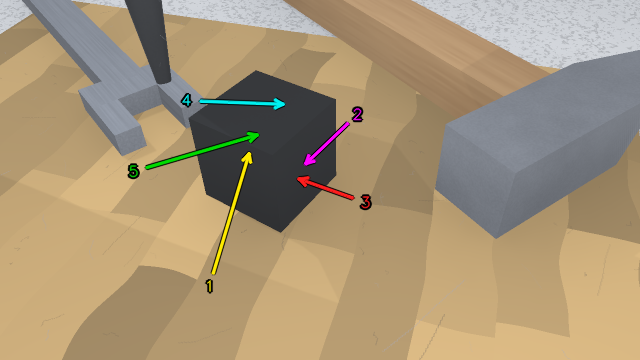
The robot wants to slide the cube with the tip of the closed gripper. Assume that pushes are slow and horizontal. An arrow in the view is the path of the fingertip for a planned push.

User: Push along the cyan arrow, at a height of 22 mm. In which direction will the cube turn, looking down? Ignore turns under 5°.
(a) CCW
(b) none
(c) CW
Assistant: c

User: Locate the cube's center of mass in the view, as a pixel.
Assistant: (267, 148)
